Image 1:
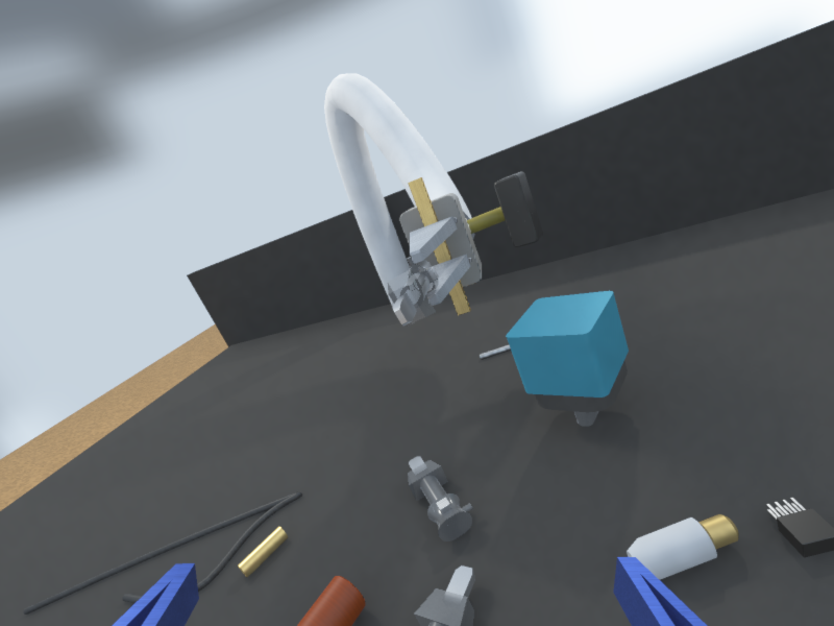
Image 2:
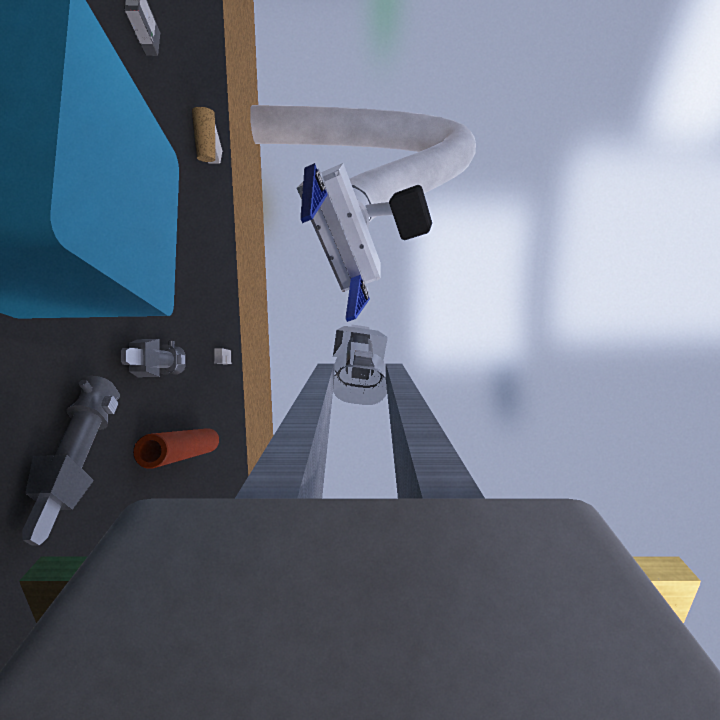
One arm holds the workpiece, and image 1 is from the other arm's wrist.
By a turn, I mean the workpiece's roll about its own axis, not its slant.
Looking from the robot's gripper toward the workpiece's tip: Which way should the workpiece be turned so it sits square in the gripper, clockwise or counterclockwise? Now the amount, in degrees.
8.6 degrees counterclockwise
